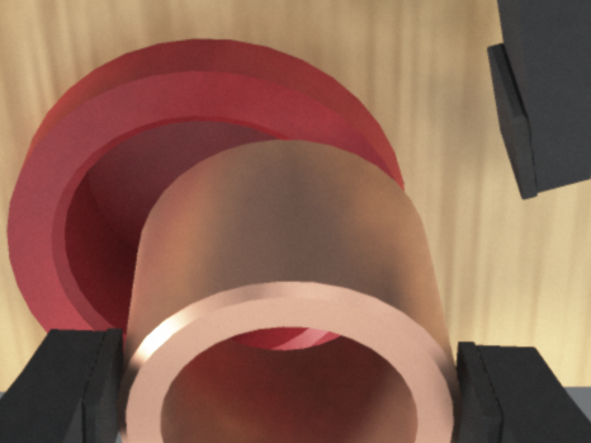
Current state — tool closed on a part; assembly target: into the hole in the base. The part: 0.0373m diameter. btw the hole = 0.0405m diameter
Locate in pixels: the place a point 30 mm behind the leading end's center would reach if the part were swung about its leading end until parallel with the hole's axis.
[279, 426]

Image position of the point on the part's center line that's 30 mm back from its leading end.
[287, 426]

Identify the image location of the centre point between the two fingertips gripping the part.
[286, 376]

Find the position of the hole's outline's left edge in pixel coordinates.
[62, 245]

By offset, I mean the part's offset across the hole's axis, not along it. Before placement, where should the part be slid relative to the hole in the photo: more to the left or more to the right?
It should be slid more to the left.

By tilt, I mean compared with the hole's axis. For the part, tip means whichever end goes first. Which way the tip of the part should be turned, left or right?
It should be turned to the right.

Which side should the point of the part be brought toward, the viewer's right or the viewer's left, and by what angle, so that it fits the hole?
The viewer's right, 2°

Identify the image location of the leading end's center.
[281, 266]

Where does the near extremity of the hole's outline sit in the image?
[211, 127]

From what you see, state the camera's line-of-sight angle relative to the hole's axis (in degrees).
35°

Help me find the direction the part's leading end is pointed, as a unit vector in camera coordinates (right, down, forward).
[0.07, -0.56, 0.82]

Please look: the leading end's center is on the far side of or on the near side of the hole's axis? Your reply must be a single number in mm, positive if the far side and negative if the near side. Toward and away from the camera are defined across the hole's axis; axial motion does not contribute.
-6.2

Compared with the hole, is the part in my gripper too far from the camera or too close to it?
It's too close to the camera.

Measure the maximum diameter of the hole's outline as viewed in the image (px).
289 px

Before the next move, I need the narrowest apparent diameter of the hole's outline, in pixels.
237 px

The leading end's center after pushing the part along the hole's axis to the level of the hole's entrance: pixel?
[282, 222]

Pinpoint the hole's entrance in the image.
[205, 254]

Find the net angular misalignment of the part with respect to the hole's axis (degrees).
2°
